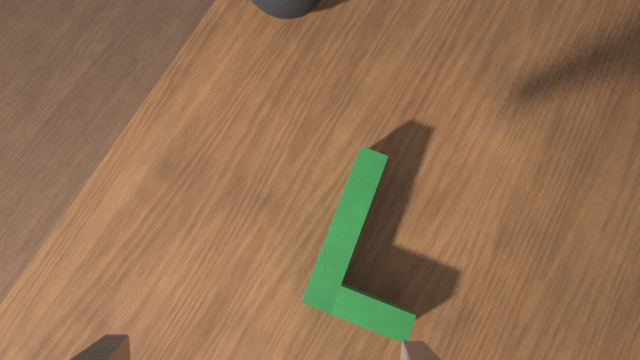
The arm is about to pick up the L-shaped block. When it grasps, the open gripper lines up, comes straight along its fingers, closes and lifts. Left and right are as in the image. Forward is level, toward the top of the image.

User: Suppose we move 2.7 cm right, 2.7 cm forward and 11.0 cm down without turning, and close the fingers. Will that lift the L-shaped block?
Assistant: No

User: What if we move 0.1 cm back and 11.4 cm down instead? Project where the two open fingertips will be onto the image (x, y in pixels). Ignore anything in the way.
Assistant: (217, 299) and (353, 302)

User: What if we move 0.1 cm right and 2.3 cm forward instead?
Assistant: (141, 272) and (402, 279)

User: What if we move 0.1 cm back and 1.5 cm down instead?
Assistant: (150, 346) and (389, 351)
